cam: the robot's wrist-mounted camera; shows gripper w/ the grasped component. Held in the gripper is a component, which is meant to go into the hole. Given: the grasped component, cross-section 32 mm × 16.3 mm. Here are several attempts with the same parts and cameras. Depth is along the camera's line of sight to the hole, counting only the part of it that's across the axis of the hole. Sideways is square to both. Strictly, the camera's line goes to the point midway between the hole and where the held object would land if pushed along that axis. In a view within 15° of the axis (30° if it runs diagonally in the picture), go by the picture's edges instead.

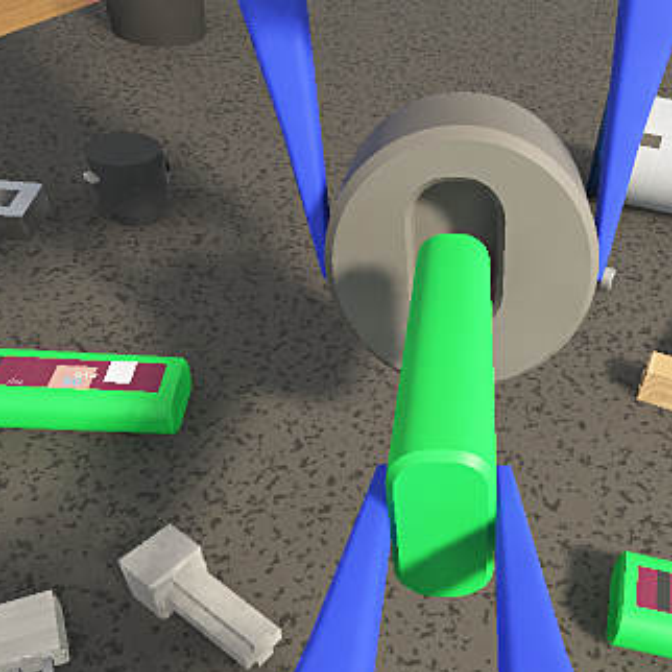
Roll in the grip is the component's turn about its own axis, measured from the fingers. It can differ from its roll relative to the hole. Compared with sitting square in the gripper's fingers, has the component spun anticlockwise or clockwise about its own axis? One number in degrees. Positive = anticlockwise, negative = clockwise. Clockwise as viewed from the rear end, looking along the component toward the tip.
0
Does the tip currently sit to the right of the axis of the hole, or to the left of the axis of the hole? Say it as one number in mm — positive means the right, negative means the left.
0.0
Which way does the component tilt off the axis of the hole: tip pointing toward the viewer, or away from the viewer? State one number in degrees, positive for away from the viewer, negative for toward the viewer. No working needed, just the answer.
0
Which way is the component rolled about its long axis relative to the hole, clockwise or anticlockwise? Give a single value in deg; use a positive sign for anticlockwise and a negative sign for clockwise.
0
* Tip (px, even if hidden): x=453, y=299

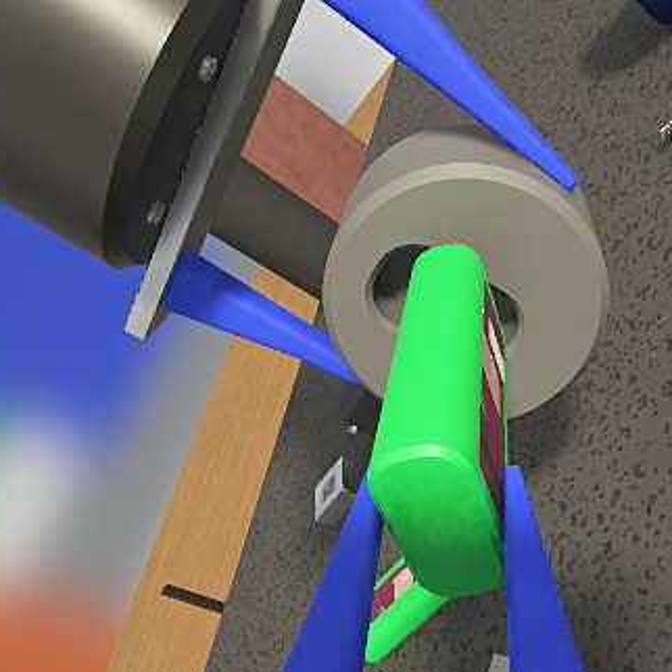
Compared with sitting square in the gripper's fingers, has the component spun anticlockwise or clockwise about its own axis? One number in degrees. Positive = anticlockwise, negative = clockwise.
+17
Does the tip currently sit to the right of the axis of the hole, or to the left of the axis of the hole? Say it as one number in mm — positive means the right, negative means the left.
+3.4
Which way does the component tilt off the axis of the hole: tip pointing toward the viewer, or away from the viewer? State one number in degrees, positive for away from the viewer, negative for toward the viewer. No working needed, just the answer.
+2
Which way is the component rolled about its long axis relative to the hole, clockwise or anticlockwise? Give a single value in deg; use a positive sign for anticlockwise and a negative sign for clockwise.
-40
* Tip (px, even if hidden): x=460, y=309

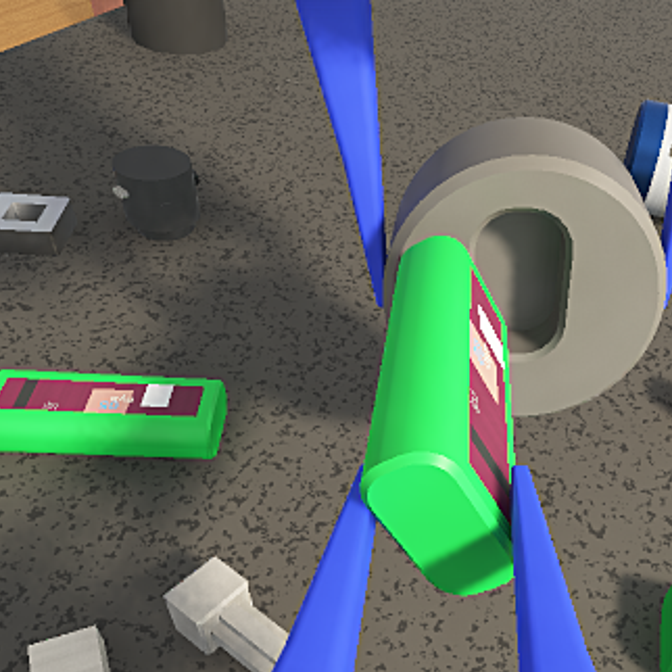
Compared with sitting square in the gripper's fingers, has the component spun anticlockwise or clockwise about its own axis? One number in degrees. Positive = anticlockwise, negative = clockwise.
+27
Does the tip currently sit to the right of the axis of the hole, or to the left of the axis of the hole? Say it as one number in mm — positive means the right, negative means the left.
-15.3
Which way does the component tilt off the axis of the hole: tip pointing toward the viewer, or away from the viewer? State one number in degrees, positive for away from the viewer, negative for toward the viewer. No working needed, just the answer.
0
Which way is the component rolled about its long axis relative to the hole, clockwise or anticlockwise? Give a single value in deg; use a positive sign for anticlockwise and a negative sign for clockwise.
+27
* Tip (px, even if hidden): x=454, y=299

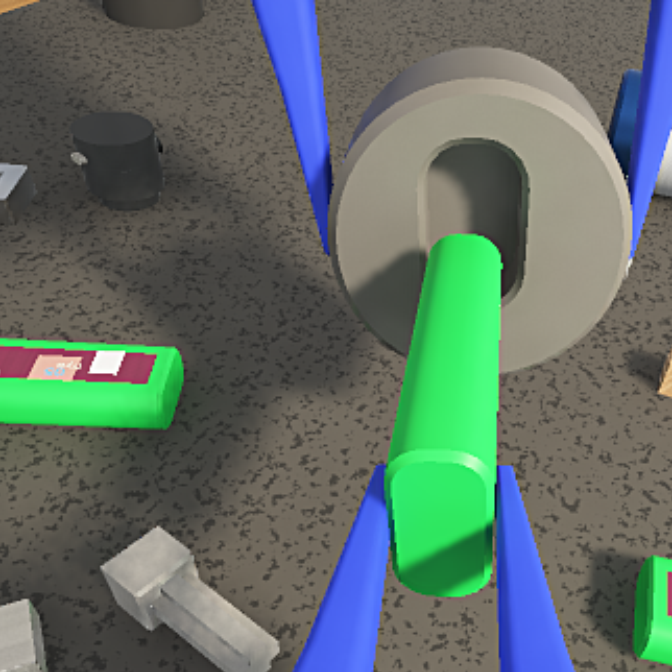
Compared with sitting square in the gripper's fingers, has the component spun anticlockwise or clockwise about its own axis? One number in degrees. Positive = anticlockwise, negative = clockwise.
0
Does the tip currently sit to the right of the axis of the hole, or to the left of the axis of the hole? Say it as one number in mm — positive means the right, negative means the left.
-1.6
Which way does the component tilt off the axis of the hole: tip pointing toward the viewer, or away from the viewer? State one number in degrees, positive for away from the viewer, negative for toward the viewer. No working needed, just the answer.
0
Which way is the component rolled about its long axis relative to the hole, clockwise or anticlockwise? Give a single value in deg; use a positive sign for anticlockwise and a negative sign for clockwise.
0
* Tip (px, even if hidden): x=464, y=300

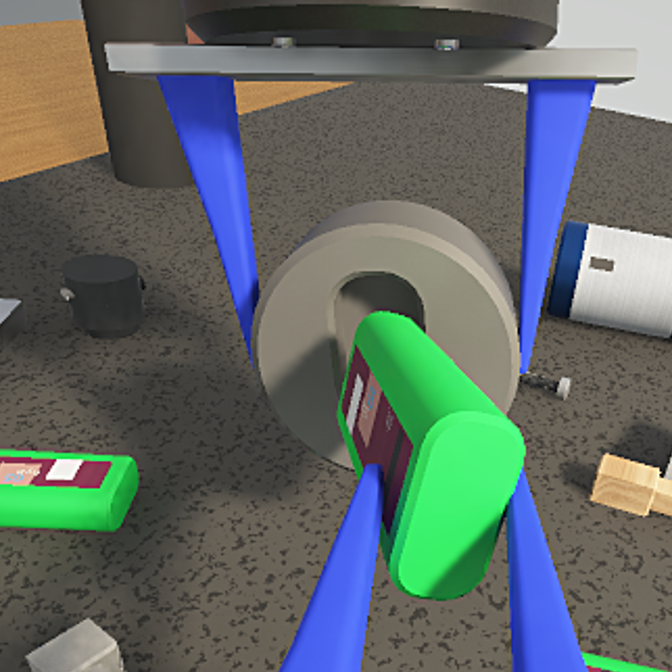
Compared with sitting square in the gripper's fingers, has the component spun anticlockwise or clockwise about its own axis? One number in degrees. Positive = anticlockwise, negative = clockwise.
-17
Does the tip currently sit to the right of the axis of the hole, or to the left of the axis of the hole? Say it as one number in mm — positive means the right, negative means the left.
+2.0
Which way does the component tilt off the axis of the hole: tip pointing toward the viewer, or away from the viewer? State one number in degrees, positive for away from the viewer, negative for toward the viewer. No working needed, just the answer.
+12
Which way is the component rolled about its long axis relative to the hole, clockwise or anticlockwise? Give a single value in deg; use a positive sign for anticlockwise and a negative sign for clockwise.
-18
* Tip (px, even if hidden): x=378, y=377

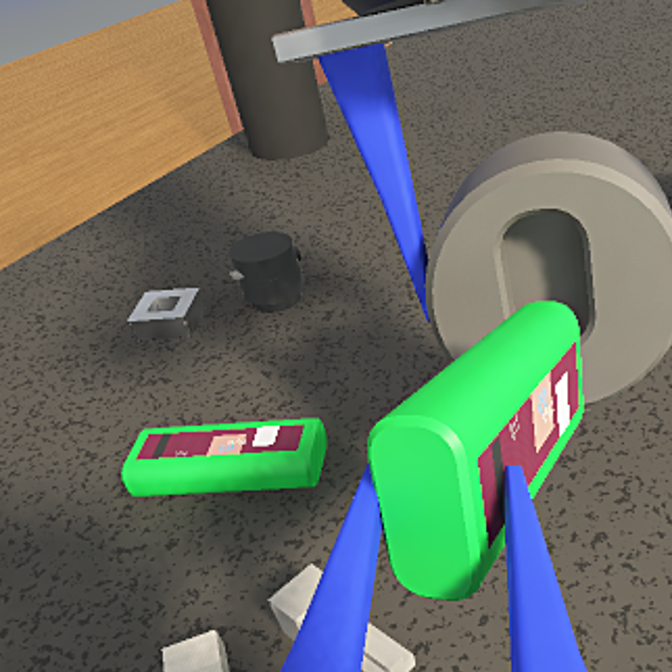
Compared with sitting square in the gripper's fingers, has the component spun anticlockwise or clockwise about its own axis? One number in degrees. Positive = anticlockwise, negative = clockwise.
+8
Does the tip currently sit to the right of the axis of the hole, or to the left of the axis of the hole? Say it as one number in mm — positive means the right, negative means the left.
+1.7
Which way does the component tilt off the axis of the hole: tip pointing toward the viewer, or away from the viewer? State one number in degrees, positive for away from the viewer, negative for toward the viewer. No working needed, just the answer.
+11
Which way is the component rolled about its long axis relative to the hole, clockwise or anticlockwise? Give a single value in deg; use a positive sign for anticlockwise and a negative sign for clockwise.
-1
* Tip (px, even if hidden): x=548, y=368

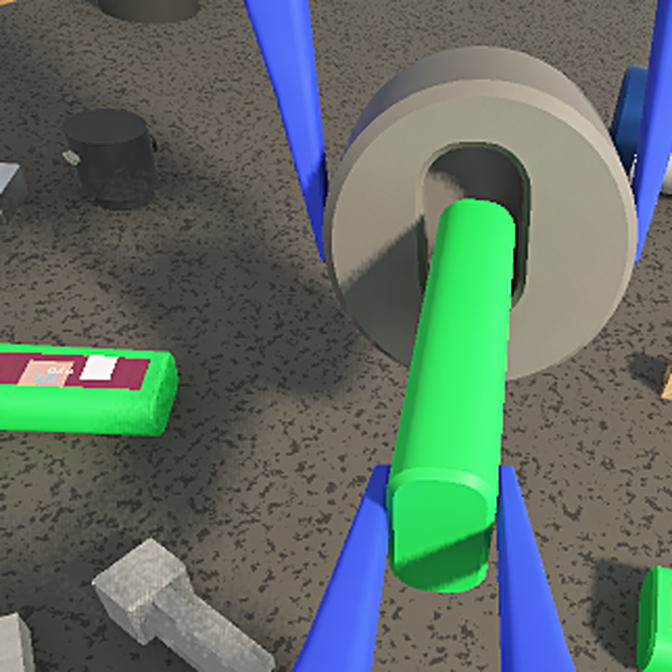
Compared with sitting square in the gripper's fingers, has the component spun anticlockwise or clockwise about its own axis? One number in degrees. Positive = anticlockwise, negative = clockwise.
-4
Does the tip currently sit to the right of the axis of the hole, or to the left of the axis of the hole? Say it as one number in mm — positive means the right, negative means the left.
+0.2
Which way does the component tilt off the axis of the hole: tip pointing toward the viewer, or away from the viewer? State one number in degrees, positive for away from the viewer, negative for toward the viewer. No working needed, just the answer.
-7
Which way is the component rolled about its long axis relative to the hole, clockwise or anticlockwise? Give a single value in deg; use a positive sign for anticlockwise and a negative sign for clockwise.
-4
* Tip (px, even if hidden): x=473, y=265

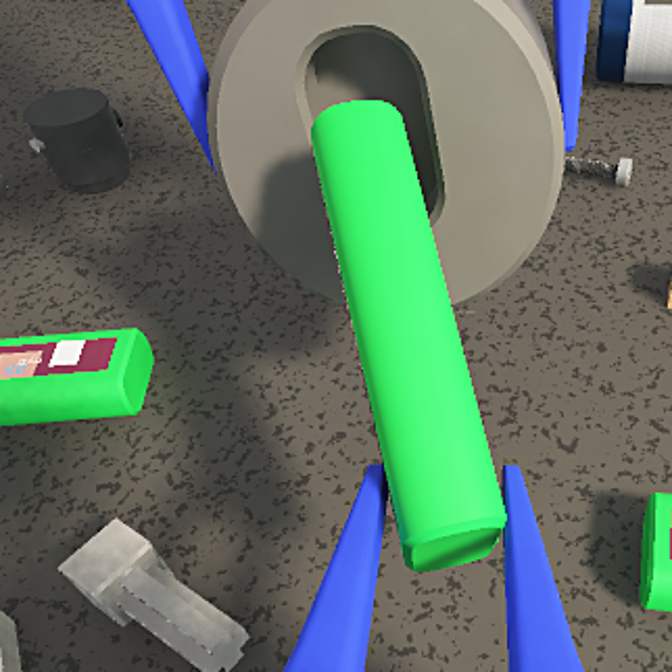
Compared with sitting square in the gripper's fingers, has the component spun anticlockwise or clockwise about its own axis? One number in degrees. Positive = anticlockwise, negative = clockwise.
-4
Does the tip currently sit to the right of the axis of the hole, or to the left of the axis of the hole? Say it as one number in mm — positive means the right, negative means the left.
-1.6
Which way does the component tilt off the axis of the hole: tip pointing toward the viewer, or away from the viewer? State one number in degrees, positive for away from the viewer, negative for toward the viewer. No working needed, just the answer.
-23
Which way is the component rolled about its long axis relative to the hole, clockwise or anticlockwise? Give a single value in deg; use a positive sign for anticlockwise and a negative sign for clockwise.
-9
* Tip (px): x=360, y=163
